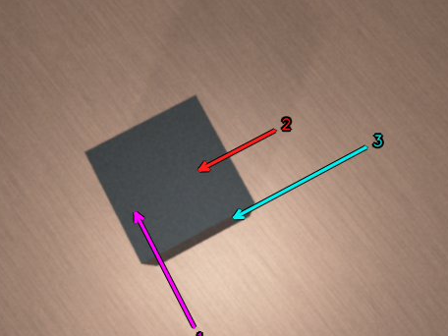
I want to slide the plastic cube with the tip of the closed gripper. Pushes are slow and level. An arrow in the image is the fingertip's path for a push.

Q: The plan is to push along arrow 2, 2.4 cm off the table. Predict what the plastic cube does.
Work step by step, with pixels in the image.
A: The push goes from (274, 130) to (199, 169).
In the image, it goes mostly left.
The center of mass is at (174, 187).
The push's line passes through the center of mass.
Pushing left, through the center of mass, slides it with almost no turn.
Answer: It slides along with almost no turn.
